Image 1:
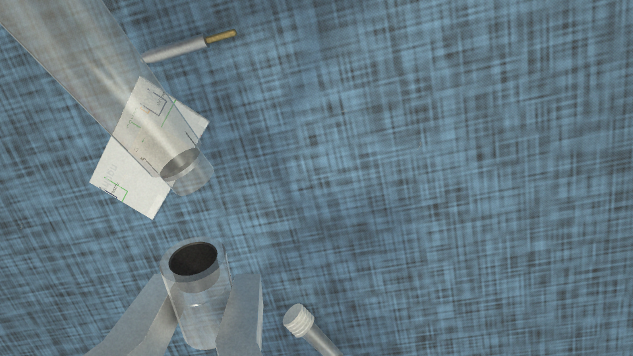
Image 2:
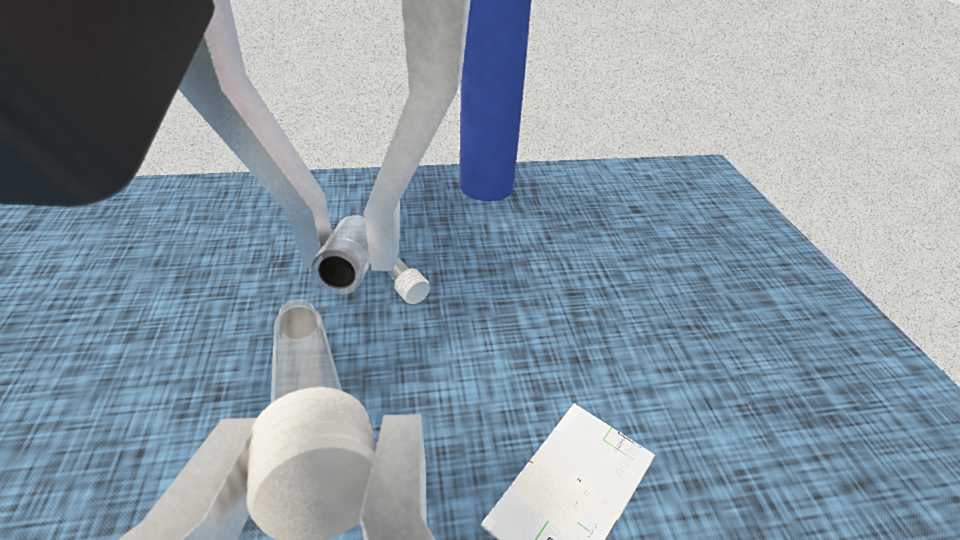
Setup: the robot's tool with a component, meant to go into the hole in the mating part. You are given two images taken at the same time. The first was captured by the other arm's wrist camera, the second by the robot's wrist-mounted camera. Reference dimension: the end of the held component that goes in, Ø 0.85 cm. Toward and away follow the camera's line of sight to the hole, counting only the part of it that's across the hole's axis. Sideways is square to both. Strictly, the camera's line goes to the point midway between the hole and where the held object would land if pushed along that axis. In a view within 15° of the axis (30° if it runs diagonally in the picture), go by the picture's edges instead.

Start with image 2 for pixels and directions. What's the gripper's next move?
Swing the component's back end 16° left and 18° away from the camera, pivoting on its tip. Shift the component 3.1 mm right and 2.8 mm toward the camera. Then guide it straight in.
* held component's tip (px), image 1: [195, 180]
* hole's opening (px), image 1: [193, 257]
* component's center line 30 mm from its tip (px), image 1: [70, 31]
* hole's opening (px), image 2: [336, 272]
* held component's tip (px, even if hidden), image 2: [297, 314]
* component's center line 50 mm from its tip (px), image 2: [313, 453]
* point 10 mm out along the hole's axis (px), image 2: [325, 291]
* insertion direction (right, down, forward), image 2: [0.05, -0.49, 0.87]
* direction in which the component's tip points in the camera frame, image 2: [-0.35, -0.38, 0.85]
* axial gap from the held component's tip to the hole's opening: 19.7 mm
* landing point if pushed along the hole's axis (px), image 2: [322, 274]
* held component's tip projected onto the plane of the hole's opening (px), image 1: [212, 255]
